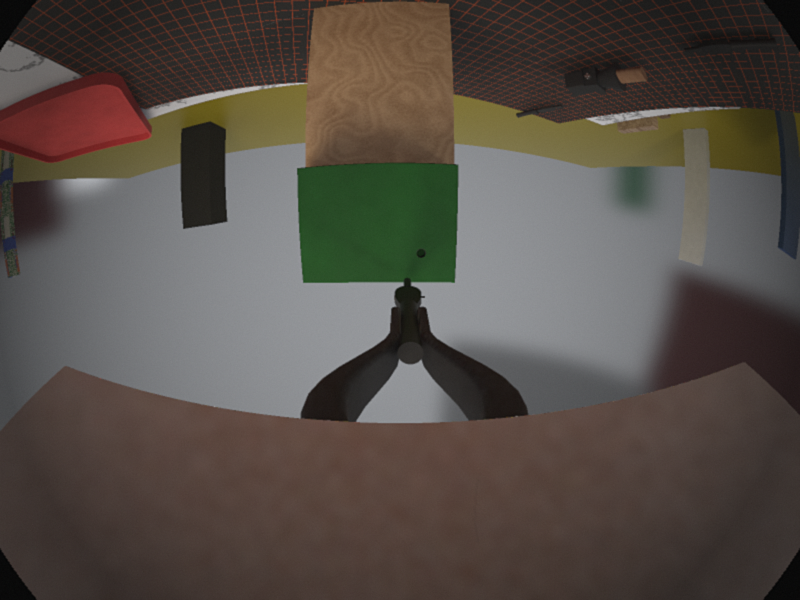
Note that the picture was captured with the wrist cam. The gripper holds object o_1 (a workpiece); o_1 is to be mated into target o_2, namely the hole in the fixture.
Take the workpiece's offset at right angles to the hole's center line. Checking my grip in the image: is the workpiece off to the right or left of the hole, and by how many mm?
Left, 6.8 mm

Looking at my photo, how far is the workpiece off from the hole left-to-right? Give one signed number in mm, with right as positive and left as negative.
-6.8 mm

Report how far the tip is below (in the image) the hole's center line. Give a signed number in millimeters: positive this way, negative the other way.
+13.7

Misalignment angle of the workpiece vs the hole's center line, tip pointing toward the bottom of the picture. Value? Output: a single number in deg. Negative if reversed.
-1

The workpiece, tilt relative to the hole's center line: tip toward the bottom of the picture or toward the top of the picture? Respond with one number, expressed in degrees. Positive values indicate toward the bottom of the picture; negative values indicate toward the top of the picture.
-1
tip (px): (407, 281)
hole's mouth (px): (421, 253)
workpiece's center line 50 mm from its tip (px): (409, 322)
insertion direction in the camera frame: [0.00, -0.32, 0.95]
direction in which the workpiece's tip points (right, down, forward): [0.01, -0.33, 0.94]
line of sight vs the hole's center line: 10°
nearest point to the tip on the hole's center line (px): (421, 254)
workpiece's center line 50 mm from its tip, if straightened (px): (410, 320)
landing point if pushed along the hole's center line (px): (407, 280)
